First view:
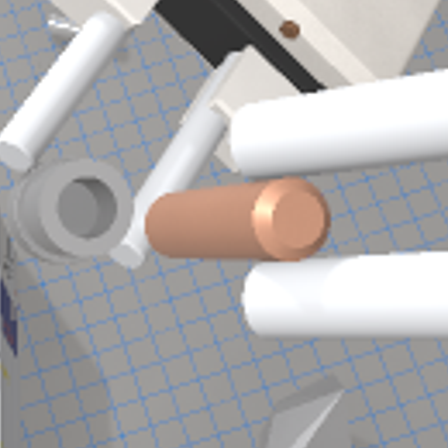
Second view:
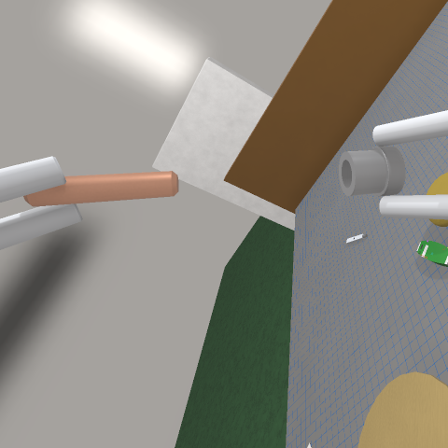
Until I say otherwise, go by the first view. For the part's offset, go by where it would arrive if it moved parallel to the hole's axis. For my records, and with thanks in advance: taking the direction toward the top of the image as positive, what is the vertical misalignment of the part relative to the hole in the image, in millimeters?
-4.7 mm
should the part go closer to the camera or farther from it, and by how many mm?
farther from the camera, 6.7 mm
